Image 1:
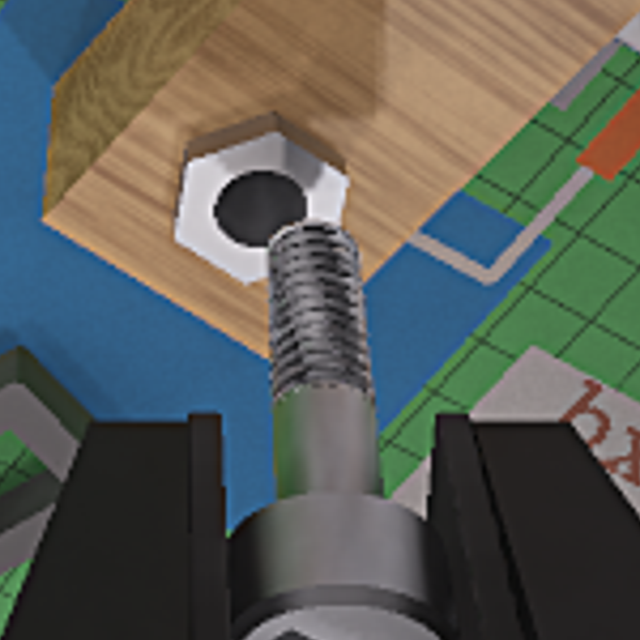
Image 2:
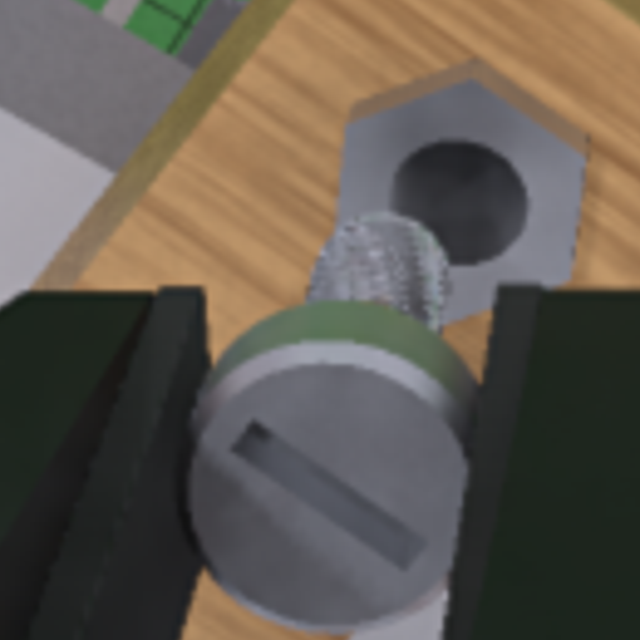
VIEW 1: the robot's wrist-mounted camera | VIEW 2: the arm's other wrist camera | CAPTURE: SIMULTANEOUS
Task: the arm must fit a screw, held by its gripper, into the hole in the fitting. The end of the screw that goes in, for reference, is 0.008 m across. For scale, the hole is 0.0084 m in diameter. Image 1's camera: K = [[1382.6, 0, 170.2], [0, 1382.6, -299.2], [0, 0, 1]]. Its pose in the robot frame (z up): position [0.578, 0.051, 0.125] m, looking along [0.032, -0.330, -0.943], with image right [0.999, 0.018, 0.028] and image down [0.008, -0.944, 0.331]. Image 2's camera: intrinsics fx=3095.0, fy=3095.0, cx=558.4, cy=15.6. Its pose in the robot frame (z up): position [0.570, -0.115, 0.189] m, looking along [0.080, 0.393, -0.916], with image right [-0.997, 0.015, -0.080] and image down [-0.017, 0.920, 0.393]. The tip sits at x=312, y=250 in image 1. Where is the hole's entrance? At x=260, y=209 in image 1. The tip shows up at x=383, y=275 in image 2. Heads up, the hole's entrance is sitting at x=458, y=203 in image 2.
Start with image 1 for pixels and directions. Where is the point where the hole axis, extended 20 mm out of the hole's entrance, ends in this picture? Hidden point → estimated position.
x=284, y=388
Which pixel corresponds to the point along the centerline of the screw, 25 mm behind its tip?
x=333, y=550
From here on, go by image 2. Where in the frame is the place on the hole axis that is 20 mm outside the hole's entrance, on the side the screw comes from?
x=417, y=369
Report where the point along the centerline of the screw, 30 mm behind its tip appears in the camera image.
x=334, y=477
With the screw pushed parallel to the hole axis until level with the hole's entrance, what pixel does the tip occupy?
x=398, y=222
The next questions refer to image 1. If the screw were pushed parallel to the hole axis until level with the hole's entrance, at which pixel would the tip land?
x=302, y=196
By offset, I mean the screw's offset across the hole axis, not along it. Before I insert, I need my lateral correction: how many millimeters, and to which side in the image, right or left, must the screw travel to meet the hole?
3.9 mm, left
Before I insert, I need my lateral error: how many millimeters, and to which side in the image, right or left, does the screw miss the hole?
3.9 mm, right
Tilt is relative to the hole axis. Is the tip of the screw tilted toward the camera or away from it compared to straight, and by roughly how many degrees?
Toward the camera, 8°
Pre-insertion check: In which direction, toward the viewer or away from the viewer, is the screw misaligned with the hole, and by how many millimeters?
Toward the viewer, 0.7 mm
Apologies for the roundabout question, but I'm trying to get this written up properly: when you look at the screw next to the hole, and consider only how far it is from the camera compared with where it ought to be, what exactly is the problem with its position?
It's too close to the camera
